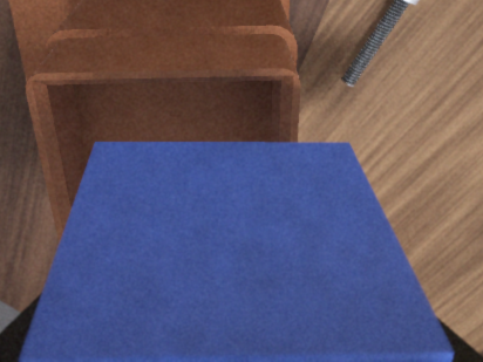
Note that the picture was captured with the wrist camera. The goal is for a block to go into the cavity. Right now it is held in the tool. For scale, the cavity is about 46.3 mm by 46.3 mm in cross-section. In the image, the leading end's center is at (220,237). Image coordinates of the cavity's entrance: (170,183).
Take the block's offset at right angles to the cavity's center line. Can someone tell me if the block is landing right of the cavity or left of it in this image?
It's landing right of it.
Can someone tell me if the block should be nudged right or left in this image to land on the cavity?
It should be nudged left.
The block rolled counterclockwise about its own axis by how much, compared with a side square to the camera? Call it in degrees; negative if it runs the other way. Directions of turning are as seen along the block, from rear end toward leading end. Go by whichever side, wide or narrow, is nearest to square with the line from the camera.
-4
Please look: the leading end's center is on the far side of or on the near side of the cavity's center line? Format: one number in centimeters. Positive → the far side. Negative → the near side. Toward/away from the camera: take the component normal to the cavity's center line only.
-0.55
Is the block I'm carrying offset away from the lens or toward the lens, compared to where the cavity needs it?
It's offset toward the lens.
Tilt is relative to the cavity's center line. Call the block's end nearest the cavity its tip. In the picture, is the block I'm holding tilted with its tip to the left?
Yes
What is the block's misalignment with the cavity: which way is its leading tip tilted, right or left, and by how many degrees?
Left, 2 degrees
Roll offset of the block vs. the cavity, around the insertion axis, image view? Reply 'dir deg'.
cw 3
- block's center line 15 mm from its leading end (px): (223,311)
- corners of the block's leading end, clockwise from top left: (95,140), (348,140), (320,314), (113,317)
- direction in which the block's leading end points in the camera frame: [-0.03, -0.44, 0.90]
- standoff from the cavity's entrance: 2.06 cm
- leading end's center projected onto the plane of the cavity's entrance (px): (219,165)
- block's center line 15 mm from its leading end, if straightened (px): (220,312)
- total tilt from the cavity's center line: 2°
